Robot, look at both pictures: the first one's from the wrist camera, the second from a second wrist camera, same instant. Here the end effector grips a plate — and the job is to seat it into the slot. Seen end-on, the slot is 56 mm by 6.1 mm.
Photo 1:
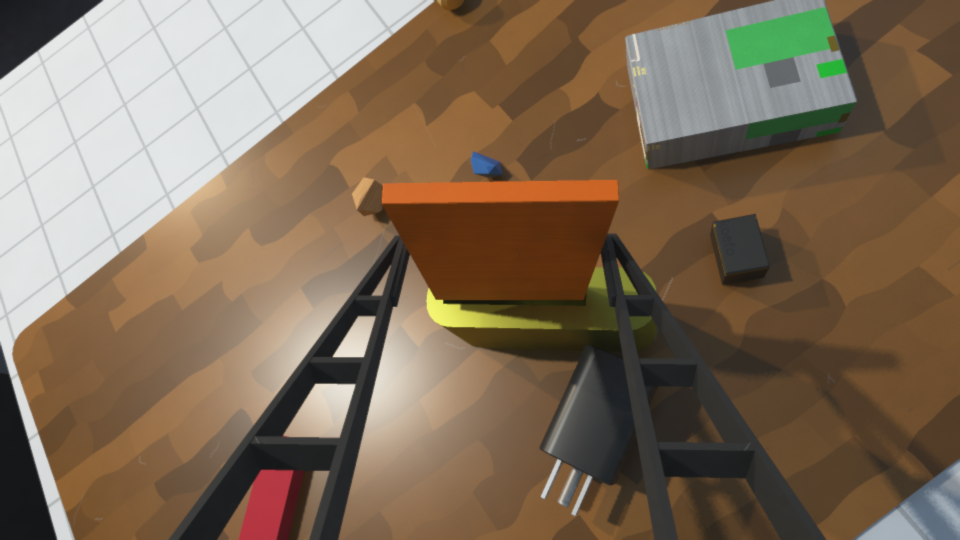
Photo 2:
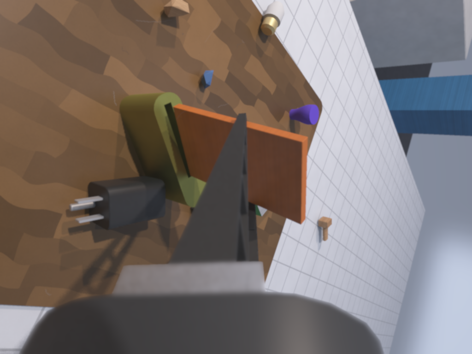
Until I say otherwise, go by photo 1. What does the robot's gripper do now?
Swing the plate's back end 11° left, pivoting on its tip. Roll it 3° clockwise, as seen from its back end. Then slide it straight in.
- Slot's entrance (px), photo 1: [512, 297]
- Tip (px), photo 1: [509, 293]
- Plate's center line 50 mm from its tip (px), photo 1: [504, 250]
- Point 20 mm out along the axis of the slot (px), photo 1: [500, 283]
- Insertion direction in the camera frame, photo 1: [0.26, 0.29, 0.92]
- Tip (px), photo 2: [185, 142]
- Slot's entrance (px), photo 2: [180, 141]
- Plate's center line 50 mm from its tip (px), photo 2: [240, 162]
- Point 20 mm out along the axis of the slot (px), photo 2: [198, 144]
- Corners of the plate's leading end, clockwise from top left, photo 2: [172, 106], [178, 103], [195, 172], [190, 175]
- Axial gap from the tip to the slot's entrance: 5.4 mm
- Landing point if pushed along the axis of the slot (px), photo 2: [180, 141]
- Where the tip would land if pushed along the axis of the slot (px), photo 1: [512, 296]
